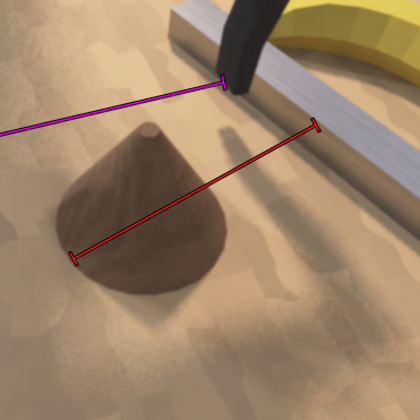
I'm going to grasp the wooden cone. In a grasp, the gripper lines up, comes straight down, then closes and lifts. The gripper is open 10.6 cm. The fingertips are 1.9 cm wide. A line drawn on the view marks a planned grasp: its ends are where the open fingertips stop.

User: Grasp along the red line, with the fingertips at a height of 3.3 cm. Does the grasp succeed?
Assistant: No
